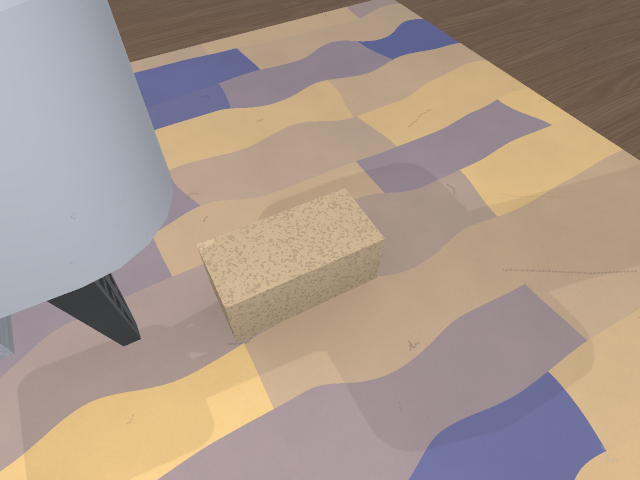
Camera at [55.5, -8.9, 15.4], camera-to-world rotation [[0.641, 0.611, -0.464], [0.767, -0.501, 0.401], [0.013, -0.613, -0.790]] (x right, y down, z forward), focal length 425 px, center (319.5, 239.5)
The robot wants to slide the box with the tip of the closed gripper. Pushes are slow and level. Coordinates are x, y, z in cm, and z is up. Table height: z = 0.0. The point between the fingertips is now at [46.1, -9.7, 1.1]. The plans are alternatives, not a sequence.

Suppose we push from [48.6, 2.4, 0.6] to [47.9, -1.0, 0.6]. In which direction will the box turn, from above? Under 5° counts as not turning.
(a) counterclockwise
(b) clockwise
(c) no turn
c

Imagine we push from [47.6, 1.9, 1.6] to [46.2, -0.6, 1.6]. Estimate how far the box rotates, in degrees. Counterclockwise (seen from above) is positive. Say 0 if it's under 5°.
9

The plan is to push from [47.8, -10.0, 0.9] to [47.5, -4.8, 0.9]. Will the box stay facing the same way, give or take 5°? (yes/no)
yes
